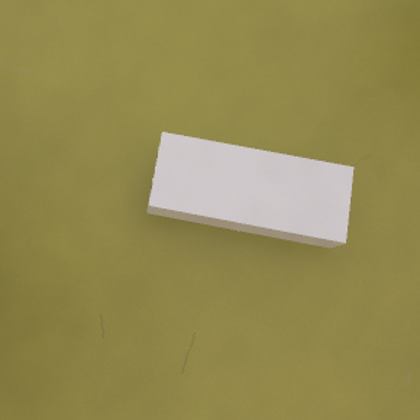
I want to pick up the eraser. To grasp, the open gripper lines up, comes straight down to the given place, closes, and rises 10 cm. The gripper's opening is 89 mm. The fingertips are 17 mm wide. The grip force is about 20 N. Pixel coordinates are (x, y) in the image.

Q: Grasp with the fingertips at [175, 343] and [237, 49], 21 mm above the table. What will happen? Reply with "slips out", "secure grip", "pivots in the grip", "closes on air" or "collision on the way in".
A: closes on air
